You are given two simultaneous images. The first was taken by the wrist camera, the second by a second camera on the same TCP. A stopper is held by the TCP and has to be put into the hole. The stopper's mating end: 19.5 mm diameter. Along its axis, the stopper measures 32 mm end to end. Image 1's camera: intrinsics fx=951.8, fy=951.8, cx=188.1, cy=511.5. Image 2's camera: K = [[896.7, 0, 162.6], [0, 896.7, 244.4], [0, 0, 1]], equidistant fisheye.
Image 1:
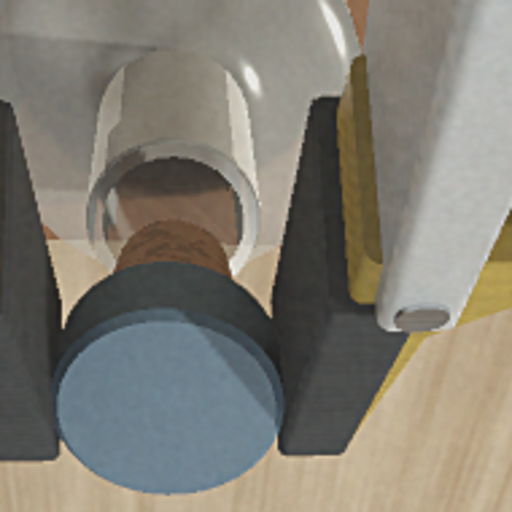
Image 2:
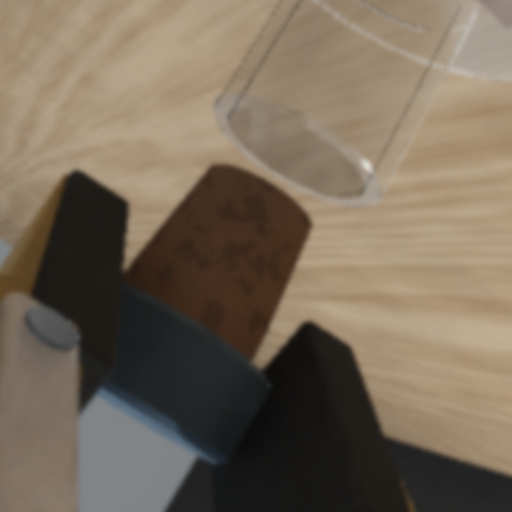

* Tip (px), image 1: (173, 272)
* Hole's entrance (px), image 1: (173, 225)
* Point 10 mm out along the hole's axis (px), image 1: (173, 262)
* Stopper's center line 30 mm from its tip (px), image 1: (167, 402)
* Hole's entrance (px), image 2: (295, 155)
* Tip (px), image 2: (259, 199)
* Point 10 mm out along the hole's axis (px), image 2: (257, 219)
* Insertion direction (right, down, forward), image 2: [0.51, -0.84, 0.19]
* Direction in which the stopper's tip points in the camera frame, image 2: [0.52, -0.83, 0.22]
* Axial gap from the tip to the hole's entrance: 7 mm
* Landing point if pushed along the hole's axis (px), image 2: (283, 158)
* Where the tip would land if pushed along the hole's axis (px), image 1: (173, 247)
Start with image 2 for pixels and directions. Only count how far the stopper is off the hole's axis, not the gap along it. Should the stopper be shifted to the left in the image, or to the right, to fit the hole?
It should be shifted to the right.
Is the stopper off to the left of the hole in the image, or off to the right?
It's off to the left.
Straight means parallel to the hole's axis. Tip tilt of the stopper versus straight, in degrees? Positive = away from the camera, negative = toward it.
+2.0°
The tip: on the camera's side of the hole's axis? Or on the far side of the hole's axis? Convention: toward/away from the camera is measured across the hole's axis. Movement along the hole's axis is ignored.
Far side
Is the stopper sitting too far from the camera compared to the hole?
Yes
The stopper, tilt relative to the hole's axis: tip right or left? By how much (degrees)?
Right, 0.8 degrees
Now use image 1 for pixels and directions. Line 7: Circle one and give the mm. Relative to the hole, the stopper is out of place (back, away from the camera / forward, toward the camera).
Back, away from the camera, 4 mm
